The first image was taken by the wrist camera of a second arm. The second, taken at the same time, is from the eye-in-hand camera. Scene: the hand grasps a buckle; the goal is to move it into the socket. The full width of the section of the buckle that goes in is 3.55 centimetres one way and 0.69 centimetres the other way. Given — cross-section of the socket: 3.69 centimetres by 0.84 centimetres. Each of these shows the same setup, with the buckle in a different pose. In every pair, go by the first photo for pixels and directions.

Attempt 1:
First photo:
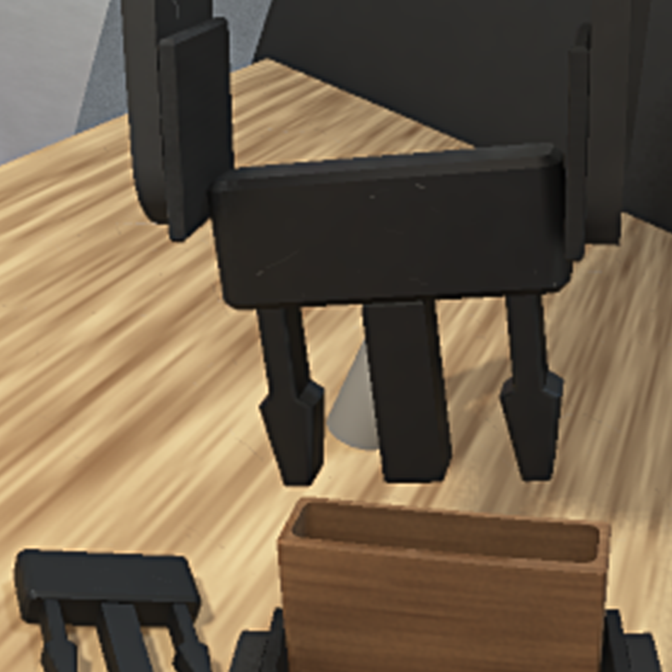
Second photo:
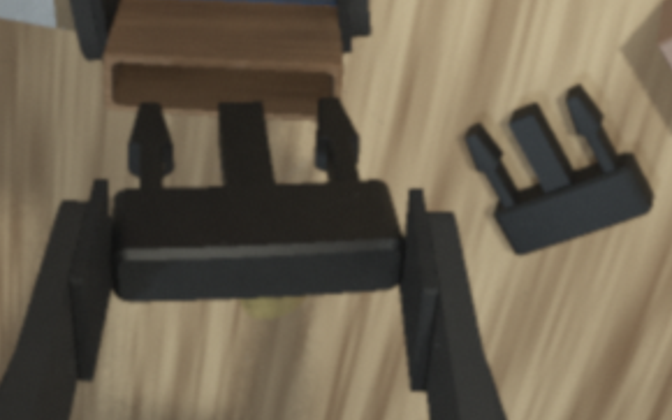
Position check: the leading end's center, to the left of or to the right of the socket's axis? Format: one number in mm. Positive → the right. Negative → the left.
-3.0
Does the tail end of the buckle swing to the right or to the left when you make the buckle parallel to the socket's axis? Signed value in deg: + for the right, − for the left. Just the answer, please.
5.4
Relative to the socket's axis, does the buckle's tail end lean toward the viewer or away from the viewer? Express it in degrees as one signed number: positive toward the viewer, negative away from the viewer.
-6.0
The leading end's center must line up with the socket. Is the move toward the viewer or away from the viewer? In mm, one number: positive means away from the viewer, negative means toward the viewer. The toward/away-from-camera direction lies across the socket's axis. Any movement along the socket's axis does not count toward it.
-1.2
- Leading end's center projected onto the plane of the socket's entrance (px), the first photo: (420, 527)
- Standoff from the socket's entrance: 7.8 mm

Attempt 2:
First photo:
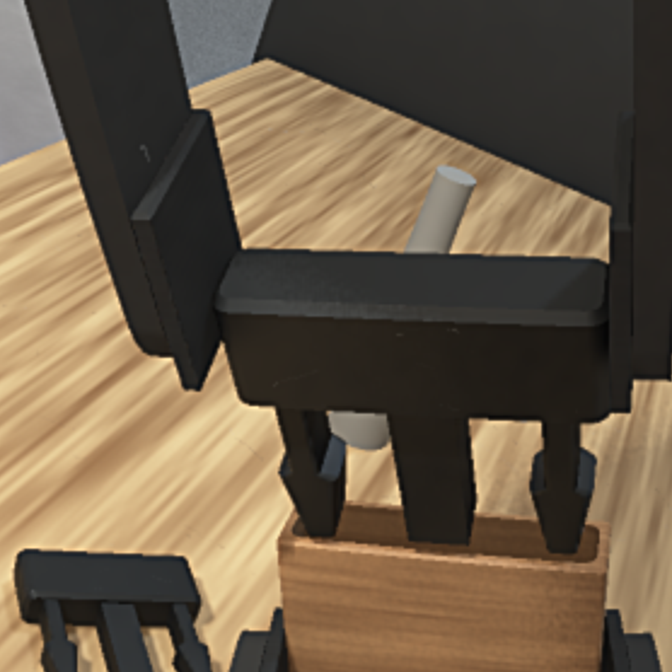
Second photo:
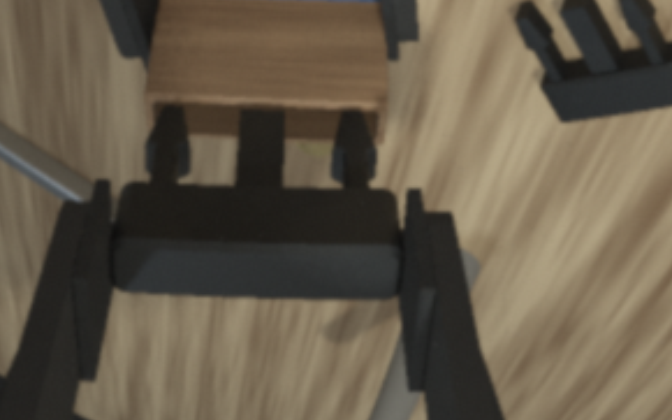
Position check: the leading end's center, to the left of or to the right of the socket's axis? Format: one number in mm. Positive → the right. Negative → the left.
-0.2
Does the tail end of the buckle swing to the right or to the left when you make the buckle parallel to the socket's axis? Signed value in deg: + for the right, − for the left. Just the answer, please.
4.7
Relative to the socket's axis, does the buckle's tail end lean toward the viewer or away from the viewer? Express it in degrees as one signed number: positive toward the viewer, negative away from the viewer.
17.8
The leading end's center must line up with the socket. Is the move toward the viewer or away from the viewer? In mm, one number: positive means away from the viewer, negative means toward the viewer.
2.9
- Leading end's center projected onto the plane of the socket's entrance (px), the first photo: (443, 545)
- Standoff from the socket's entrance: 3.2 mm

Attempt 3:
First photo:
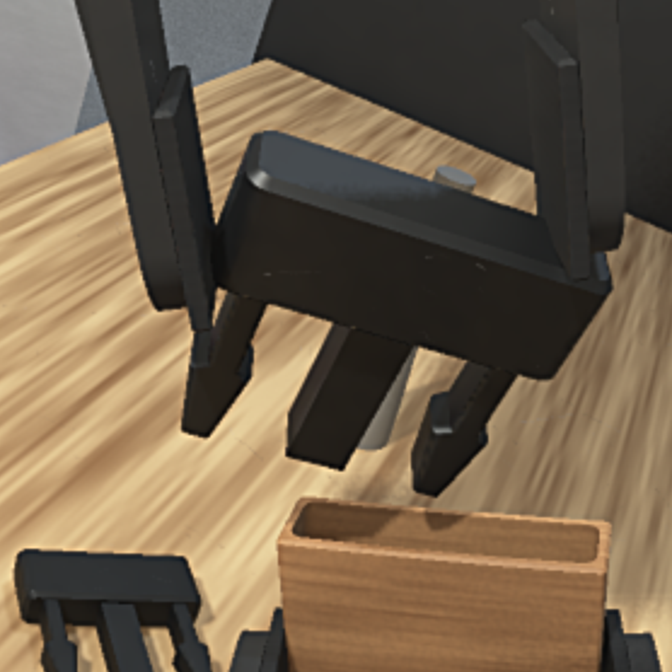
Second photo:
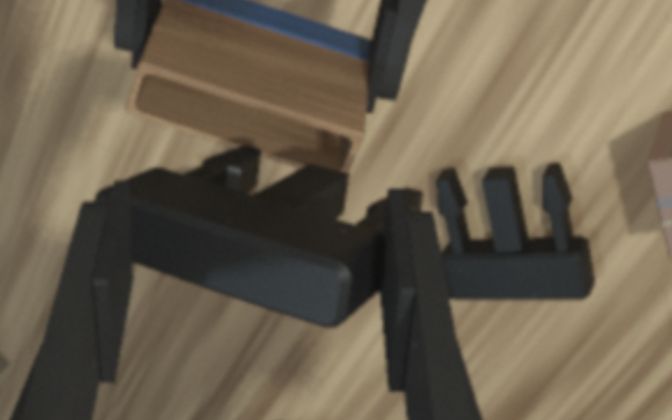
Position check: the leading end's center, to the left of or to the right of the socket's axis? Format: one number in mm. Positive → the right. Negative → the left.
-15.2
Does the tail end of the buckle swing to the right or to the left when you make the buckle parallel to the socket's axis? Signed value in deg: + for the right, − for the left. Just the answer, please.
-22.8
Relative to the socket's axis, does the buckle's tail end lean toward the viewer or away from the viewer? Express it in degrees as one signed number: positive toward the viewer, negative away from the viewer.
18.6
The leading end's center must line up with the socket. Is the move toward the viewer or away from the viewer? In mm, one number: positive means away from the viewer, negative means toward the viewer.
-2.1
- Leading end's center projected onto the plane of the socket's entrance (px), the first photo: (319, 526)
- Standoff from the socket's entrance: 11.5 mm
